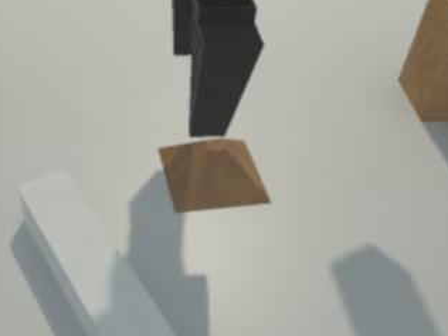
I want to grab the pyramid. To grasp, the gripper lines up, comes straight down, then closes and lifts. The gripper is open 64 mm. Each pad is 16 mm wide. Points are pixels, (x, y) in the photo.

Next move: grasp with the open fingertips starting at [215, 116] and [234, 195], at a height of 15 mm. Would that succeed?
No
